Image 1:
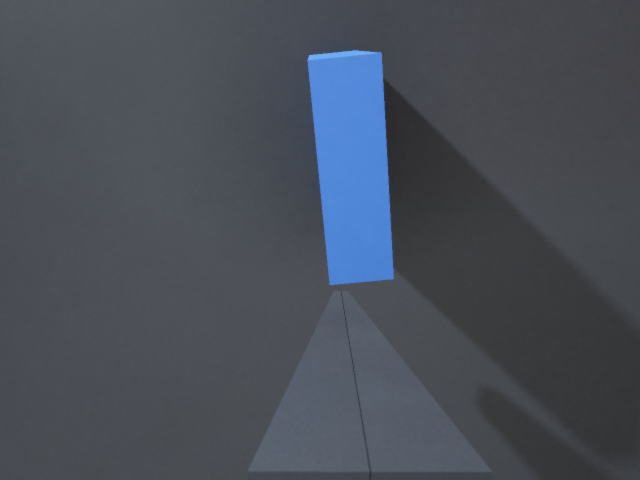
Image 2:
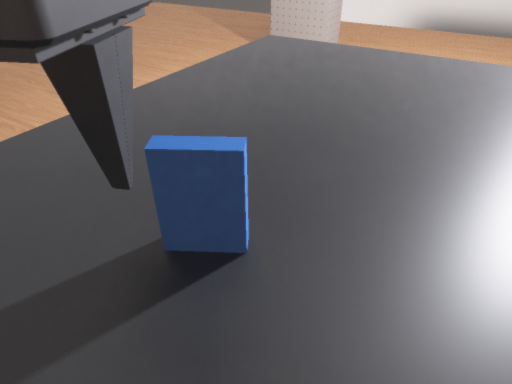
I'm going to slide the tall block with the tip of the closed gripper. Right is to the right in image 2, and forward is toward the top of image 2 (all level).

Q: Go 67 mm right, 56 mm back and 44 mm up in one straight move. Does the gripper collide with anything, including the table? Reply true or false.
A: true
